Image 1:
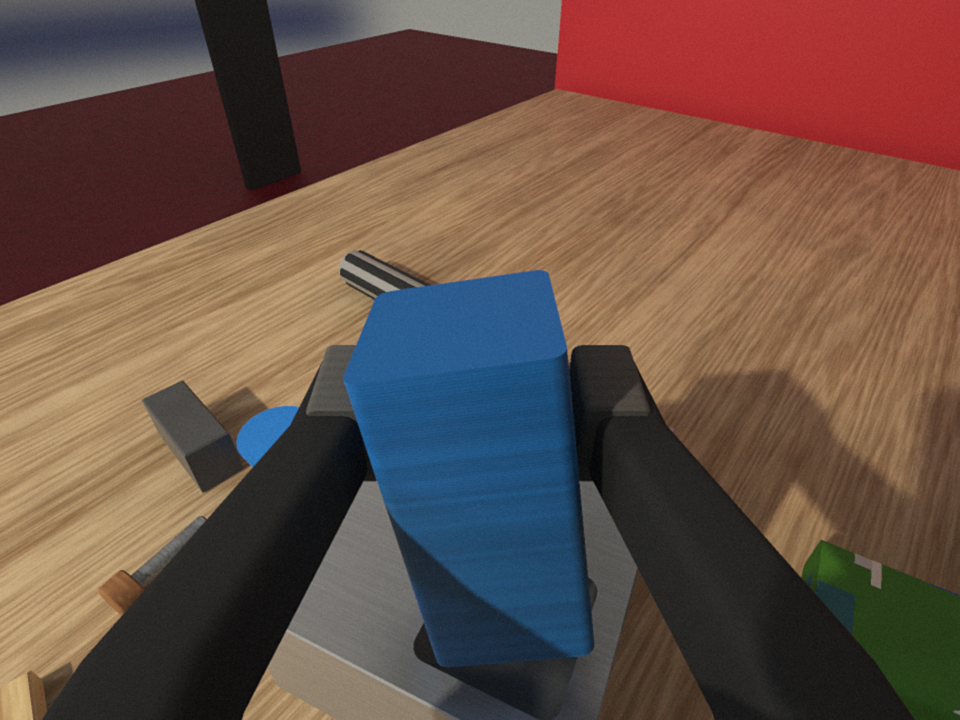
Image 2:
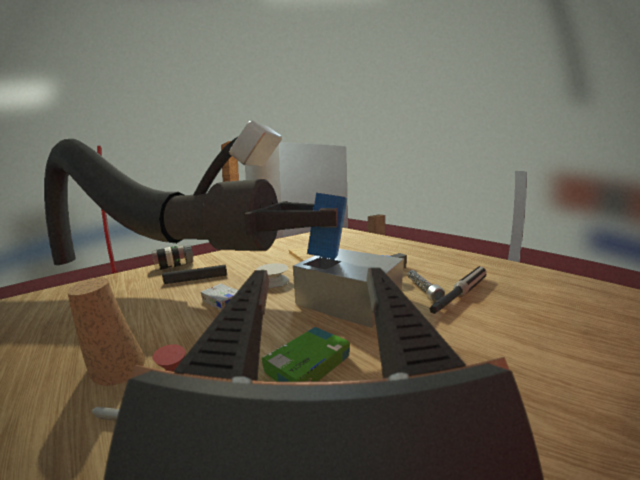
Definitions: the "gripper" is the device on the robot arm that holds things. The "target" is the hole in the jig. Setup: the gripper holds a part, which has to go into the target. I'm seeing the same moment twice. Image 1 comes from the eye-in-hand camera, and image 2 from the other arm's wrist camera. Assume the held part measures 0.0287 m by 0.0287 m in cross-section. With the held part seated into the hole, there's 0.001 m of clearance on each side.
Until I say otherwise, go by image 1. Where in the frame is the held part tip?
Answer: (511,591)
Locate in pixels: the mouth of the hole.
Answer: (508,616)
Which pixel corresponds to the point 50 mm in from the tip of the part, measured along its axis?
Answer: (469,381)
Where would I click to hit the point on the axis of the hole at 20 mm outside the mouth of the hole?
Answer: (512,564)
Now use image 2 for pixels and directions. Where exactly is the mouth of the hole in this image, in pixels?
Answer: (322,262)
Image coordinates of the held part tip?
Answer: (322,254)
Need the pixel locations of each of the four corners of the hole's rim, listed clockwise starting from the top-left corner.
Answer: (301,264), (319,256), (342,261), (326,269)
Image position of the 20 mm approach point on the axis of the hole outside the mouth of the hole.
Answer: (321,244)
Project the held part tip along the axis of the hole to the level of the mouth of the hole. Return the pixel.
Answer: (323,262)
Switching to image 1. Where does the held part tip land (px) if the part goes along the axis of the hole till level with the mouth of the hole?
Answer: (510,613)
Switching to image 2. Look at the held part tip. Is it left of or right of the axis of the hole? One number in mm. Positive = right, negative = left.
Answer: 0.6
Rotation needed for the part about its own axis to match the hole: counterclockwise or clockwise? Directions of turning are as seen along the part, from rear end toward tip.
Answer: clockwise
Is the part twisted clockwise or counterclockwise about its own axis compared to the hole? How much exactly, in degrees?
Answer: counterclockwise, 25 degrees
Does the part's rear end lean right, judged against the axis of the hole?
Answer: yes
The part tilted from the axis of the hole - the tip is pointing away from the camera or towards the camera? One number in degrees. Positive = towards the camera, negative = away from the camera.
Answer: 7
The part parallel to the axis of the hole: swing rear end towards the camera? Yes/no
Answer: yes
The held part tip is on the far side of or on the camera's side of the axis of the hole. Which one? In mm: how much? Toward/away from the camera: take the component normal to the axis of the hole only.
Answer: camera's side, 0.4 mm
